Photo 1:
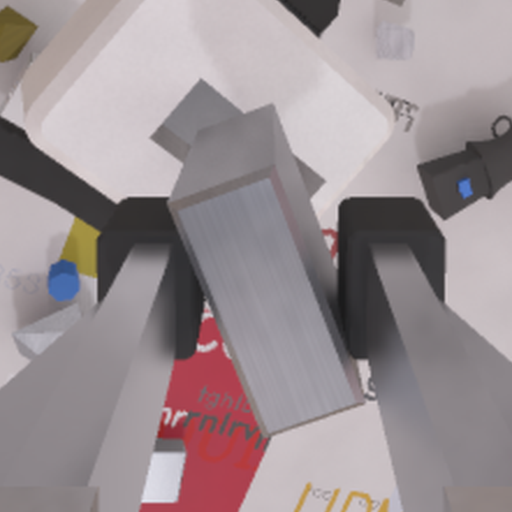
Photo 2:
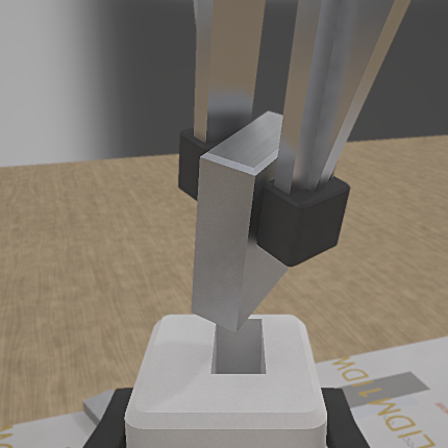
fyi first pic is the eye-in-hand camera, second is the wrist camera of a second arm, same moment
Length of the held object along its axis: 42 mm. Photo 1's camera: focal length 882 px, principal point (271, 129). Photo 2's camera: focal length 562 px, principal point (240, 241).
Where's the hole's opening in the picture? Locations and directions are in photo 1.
(241, 160)
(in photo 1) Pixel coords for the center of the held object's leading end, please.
(269, 202)
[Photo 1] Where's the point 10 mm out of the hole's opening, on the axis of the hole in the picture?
(257, 182)
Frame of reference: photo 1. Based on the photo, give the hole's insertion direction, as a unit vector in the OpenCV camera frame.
[-0.29, -0.31, 0.91]
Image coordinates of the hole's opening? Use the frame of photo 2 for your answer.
(238, 343)
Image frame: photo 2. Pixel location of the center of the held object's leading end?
(242, 292)
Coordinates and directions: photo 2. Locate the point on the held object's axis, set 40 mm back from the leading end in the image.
(260, 146)
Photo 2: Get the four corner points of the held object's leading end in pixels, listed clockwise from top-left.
(249, 258), (283, 271), (234, 331), (196, 314)
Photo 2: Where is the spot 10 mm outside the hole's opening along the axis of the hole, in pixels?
(238, 307)
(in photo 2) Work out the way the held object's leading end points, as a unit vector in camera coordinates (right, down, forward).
[-0.09, 0.82, 0.57]
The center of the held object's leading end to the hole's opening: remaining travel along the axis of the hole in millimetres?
13 mm
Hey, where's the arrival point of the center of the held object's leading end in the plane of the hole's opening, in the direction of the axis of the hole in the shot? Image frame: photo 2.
(242, 339)
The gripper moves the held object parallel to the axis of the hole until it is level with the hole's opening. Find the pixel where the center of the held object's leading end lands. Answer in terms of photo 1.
(247, 171)
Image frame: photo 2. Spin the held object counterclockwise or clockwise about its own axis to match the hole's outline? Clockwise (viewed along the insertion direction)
counterclockwise
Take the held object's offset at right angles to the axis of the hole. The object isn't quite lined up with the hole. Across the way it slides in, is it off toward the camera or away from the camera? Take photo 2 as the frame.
away
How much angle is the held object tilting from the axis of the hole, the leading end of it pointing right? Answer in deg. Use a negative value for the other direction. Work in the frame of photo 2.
-5
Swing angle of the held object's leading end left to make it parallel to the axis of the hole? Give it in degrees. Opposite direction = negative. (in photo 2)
-5
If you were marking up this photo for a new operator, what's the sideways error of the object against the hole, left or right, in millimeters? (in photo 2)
Right, 1 mm
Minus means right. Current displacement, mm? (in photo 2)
-1 mm
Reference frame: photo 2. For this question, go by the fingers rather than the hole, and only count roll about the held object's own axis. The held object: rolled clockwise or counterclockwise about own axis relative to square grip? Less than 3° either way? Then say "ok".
counterclockwise
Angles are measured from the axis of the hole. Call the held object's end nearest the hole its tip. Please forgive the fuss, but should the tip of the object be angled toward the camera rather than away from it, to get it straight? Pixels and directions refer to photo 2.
Yes
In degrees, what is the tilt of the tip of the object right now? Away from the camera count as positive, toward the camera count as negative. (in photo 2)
+18°
